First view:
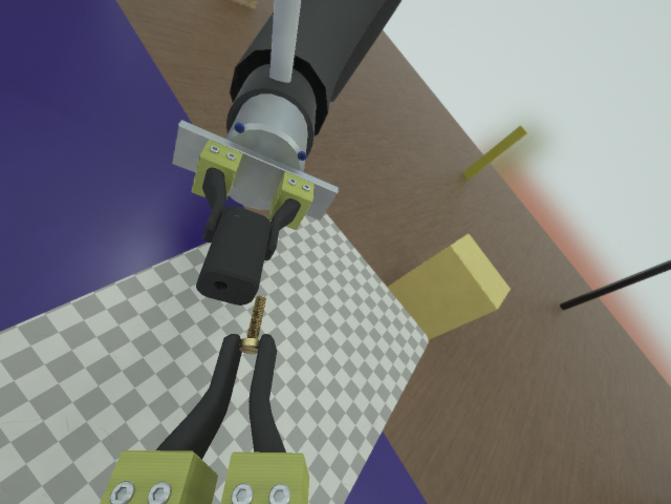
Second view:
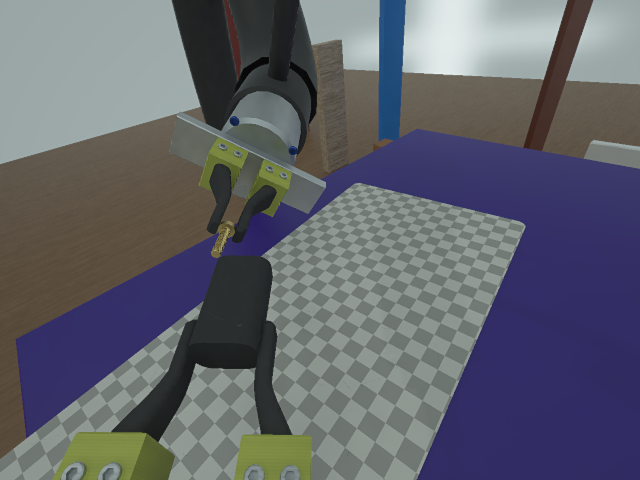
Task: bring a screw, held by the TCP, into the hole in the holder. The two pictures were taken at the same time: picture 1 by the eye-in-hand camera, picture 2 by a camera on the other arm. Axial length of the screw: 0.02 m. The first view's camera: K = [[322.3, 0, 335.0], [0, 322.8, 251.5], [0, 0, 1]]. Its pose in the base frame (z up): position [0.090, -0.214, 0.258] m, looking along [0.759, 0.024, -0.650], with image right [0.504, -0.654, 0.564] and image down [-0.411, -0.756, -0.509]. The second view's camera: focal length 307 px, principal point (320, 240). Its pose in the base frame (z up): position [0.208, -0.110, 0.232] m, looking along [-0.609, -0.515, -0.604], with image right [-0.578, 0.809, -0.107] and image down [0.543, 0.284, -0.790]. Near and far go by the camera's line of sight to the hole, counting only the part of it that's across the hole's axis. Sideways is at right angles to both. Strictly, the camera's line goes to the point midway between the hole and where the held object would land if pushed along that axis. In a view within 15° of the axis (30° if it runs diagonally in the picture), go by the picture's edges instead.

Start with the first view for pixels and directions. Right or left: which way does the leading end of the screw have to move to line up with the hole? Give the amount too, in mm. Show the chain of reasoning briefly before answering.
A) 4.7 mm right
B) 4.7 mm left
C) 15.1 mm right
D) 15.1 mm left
Leading end at (261, 298), hole at (220, 286)
Gap along the axis ≈ 3.3 mm
Pushed straight in, it lands at (262, 291)
Its miss has a component of 42.1 px right
Scale that way ≈ 2.78 px/mm
Offset = 42.1 / 2.78 = 15.1 mm
So: D

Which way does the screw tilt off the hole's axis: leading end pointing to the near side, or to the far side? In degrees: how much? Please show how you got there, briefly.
Leading end at (261, 298)
10 mm back along its center line: (255, 323)
If it were straight, that would be at (256, 321)
The difference has a component of 2.1 px to the far side
At about 1.6 px/mm, that's 2.1 / 1.6 = 1.3 mm
Its back end leans asin(1.3 / 10) = 7° that way, so its leading end points to the near side
So: Near side, 7°
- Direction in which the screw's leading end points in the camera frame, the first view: [0.05, -0.78, 0.62]
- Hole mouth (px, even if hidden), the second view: (252, 268)
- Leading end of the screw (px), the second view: (215, 254)
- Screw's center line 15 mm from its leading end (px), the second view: (225, 233)
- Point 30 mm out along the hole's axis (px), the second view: (262, 220)
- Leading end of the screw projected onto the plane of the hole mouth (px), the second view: (213, 260)
